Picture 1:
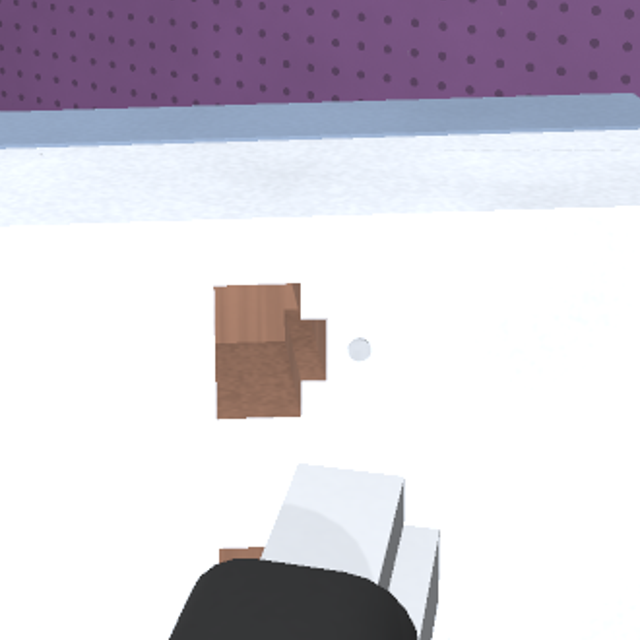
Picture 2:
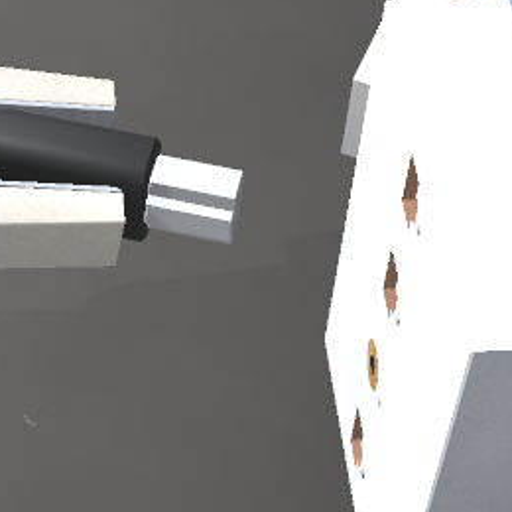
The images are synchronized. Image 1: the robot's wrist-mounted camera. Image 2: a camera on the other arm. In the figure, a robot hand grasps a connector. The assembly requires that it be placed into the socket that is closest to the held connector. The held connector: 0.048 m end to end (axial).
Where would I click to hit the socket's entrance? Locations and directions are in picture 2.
(410, 191)

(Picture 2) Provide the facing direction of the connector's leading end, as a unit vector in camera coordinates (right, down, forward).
[0.97, 0.20, -0.16]

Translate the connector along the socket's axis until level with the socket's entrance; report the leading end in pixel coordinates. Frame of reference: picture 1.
(299, 339)

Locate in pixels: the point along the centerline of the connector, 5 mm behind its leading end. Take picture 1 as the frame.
(337, 598)

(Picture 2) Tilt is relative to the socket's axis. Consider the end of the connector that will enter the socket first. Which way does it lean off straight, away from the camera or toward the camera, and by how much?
Toward the camera, 12°

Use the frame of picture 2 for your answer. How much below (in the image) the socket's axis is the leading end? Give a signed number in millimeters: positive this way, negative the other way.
2.0

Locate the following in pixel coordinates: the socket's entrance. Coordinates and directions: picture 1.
(258, 352)

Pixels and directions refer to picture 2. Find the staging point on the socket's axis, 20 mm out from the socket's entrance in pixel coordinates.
(295, 195)

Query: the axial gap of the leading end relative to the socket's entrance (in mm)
30.6 mm

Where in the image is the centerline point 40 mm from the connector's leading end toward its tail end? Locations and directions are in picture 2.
(13, 162)

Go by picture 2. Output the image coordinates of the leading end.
(237, 208)

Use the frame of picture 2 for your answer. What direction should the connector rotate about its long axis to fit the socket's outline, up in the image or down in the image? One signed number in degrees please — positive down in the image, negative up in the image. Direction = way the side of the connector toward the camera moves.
0

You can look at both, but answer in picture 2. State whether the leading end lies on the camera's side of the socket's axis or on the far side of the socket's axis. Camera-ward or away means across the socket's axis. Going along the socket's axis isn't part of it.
camera's side

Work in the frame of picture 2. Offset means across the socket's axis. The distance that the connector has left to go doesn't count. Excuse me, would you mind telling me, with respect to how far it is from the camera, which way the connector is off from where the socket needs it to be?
Too near the camera

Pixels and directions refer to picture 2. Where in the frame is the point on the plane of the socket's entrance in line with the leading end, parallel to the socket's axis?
(414, 203)

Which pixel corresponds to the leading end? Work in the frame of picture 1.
(351, 550)

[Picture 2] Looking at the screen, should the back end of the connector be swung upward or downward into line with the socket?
downward

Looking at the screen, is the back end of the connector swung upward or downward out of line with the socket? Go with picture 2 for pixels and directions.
upward

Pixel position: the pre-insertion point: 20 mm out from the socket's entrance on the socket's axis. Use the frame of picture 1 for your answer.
(279, 477)

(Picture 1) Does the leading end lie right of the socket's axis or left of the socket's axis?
right
